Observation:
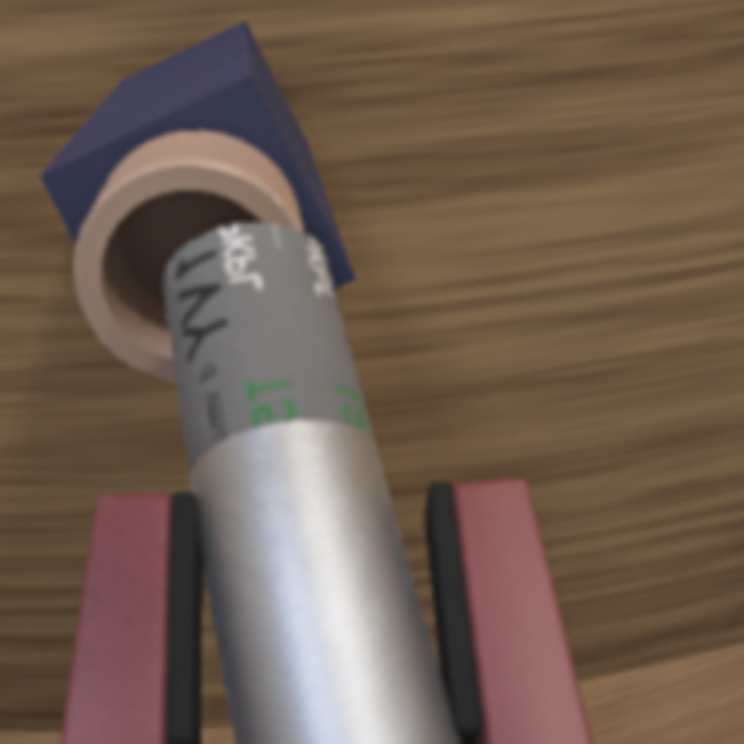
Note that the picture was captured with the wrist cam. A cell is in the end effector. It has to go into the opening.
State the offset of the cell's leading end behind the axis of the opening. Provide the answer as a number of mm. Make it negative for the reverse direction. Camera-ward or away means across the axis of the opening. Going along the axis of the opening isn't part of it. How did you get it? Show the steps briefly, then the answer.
Tip at (245, 273), opening at (191, 277)
Gap along the axis ≈ 5.2 mm
Pushed straight in, it lands at (244, 260)
Its miss has a component of 19.9 px toward the viewer
Scale that way ≈ 8.13 px/mm
Offset = 19.9 / 8.13 = 2.4 mm
Answer: -2.4
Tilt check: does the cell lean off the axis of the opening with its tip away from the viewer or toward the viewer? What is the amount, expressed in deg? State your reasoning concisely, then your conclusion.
If it were straight, the cell would be seen about 17° from end-on
It's seen about 52° from end-on
Its back end leans 52 - 17 = 35° away from the viewer, so its tip points toward the viewer
Answer: toward, 35 degrees
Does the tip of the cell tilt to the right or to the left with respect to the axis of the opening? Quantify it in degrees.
left, 10 degrees
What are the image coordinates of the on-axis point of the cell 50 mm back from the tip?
(336, 701)
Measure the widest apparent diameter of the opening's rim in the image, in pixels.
183 px
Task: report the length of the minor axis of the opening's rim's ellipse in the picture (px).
170 px
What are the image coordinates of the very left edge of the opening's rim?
(100, 269)
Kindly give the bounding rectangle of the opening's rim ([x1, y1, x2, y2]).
[101, 189, 282, 360]
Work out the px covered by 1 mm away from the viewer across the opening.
8.1
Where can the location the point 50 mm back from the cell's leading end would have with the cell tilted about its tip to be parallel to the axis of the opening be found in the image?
(251, 474)
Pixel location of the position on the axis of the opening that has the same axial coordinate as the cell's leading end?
(189, 290)
